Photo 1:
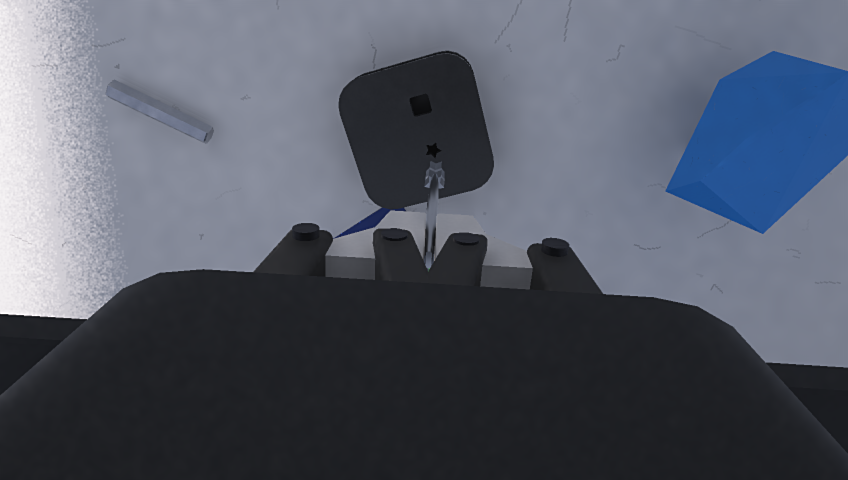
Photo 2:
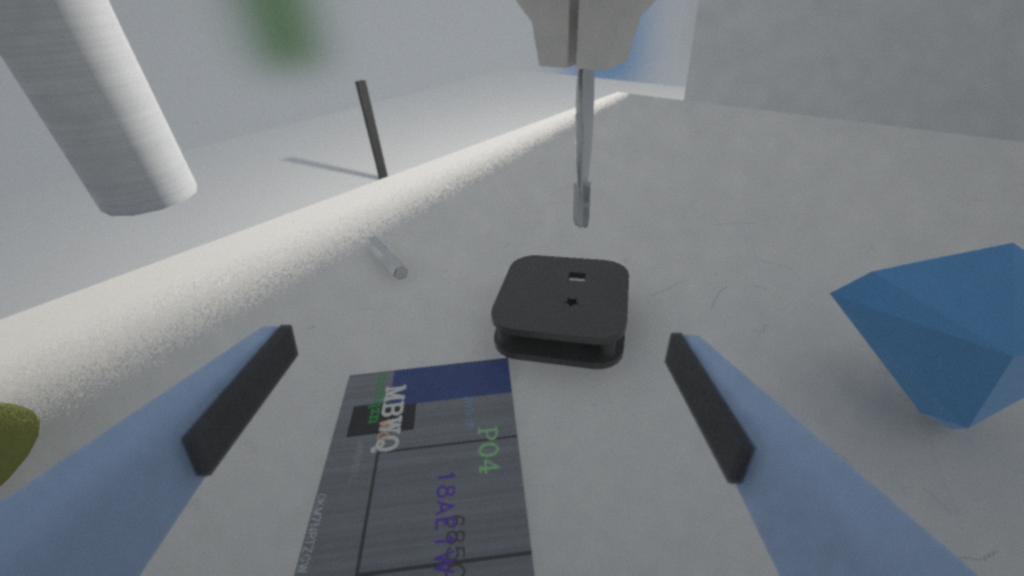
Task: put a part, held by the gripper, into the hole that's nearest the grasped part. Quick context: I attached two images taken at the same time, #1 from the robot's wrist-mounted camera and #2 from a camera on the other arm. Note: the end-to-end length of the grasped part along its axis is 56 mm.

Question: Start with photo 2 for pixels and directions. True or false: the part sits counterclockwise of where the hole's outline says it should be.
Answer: False.
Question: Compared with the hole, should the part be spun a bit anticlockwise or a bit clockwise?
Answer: anticlockwise
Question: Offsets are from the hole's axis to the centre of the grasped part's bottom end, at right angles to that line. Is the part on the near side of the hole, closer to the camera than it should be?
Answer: No
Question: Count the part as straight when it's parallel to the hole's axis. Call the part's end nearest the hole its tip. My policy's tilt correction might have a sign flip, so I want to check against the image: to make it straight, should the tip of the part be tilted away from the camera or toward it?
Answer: The tip should be tilted toward the camera.
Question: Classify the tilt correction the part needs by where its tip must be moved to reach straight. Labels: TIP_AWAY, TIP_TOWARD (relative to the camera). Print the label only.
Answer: TIP_TOWARD
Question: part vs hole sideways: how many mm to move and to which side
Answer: 2.7 mm, left
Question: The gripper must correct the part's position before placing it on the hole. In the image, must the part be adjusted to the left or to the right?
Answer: To the left
